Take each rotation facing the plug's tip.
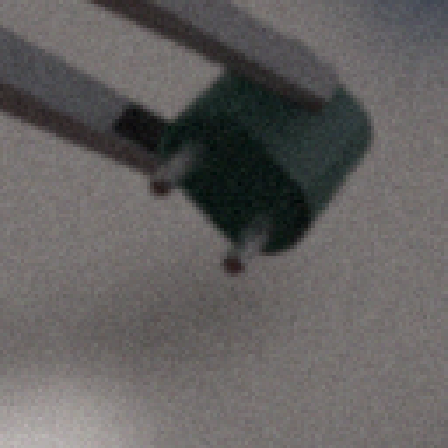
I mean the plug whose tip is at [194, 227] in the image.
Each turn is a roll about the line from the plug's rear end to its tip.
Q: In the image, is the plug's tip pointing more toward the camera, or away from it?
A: Toward

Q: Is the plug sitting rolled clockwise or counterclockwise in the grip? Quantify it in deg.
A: Clockwise, 18°

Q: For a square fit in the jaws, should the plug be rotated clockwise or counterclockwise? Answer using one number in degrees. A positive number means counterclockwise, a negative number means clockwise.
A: 18
